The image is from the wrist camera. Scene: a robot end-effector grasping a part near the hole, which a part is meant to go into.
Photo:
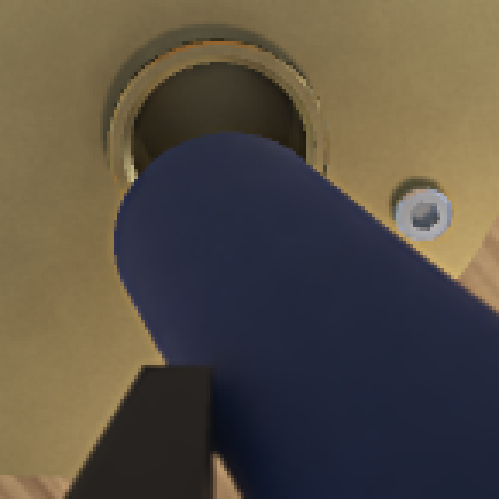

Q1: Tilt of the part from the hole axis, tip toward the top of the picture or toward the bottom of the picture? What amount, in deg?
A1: 4° up

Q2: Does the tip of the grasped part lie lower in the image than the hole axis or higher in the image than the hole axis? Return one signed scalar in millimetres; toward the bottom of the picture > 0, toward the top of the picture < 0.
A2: 1.4

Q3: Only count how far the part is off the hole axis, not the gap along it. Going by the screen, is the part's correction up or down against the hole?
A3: The correction is up on the screen.

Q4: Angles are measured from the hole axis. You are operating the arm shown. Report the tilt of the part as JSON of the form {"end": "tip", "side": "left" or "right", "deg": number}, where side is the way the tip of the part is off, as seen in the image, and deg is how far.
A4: {"end": "tip", "side": "left", "deg": 12}

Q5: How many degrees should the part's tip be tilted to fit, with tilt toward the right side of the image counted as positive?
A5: 12°
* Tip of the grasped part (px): (225, 238)
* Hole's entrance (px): (219, 148)
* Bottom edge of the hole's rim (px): (219, 231)
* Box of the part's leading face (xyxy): [114, 133, 334, 339]
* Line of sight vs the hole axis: 10°
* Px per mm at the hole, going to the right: 9.6

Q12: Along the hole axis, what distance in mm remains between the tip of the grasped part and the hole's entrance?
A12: Can't tell exactly when looking along the axis: roughly 23 to 40 mm. A look from the side would help.
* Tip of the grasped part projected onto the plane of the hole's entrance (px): (216, 160)
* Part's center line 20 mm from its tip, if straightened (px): (234, 304)
